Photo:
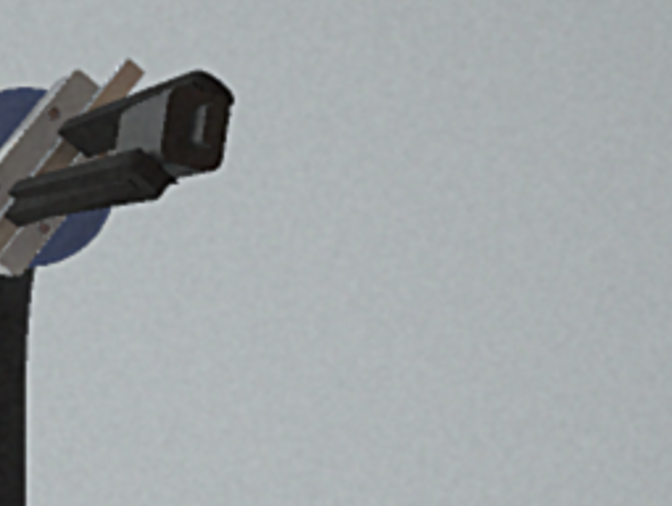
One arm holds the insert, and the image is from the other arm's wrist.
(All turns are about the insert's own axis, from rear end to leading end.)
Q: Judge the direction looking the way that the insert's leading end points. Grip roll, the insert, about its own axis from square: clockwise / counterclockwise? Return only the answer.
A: Clockwise

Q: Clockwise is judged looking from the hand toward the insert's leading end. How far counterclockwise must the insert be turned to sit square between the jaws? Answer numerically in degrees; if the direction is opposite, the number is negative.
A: +28.9

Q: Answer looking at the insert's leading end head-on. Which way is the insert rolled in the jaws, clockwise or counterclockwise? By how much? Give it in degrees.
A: Counterclockwise, 28.9 degrees

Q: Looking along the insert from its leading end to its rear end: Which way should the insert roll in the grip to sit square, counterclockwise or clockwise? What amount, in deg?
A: Clockwise, 28.9 degrees
